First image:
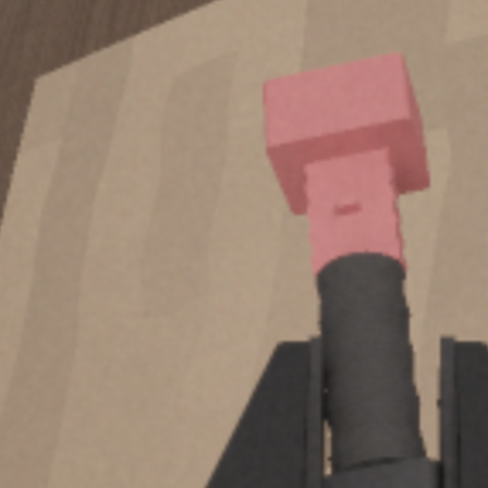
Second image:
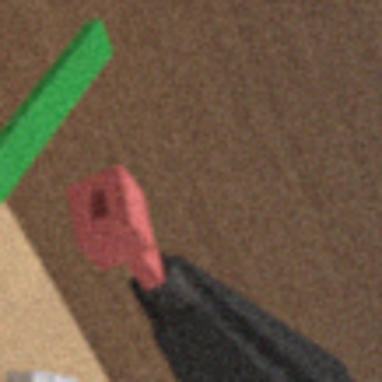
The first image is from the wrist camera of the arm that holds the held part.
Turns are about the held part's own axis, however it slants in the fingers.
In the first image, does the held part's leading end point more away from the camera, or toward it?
Away
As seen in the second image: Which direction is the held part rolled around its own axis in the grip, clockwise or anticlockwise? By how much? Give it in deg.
Clockwise, 12°
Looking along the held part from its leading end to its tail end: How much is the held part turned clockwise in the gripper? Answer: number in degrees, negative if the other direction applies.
12
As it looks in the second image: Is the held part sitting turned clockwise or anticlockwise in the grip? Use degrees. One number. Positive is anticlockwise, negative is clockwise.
-12
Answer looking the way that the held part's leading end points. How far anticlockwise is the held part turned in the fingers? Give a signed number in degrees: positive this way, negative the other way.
12
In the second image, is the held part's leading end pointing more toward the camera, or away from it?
Toward
